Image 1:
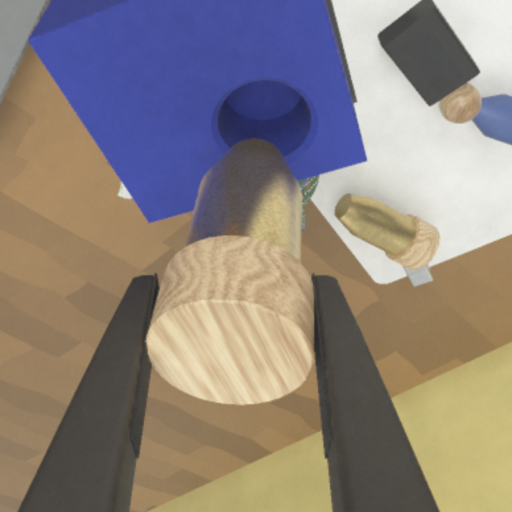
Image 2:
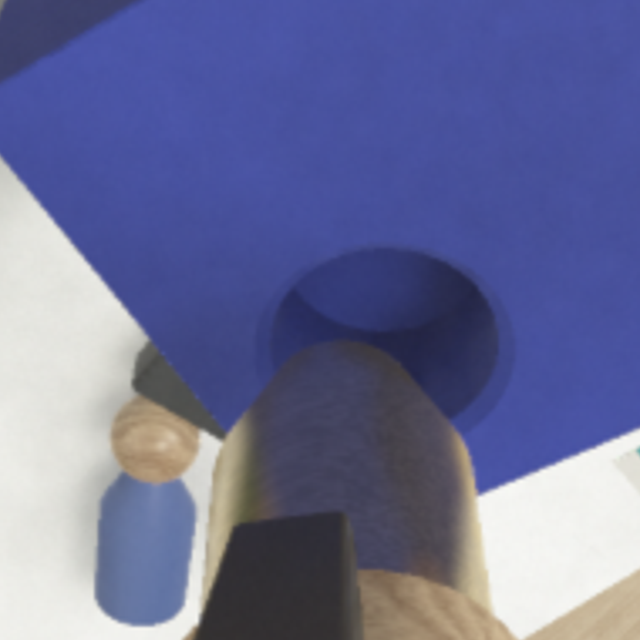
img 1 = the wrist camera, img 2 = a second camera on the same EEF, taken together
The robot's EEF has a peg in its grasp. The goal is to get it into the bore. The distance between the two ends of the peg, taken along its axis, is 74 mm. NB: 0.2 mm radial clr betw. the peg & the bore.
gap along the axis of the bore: 13.4 mm
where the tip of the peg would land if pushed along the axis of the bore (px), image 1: (254, 139)

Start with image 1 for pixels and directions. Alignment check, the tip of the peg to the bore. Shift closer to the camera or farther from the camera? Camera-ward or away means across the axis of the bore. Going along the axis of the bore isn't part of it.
closer

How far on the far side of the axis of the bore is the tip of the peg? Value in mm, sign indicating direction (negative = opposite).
4.8
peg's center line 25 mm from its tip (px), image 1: (248, 215)
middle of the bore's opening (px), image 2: (384, 356)

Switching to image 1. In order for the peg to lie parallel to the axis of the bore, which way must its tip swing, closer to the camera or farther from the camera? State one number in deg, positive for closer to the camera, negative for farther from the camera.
2.8
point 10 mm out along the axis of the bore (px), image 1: (265, 144)
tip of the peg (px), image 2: (341, 406)
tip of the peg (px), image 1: (254, 164)
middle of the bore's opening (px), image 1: (264, 126)
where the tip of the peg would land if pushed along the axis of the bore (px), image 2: (342, 342)
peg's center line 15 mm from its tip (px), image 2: (342, 476)
